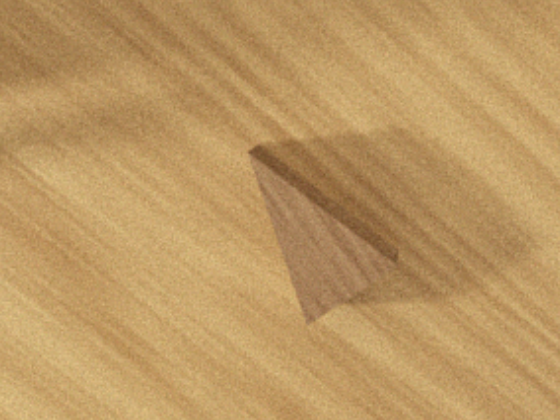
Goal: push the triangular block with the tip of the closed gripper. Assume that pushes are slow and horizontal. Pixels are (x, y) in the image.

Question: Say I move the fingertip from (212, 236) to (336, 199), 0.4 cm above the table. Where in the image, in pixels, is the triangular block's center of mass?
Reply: (321, 241)

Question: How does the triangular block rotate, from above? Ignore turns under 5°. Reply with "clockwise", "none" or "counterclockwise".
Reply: clockwise
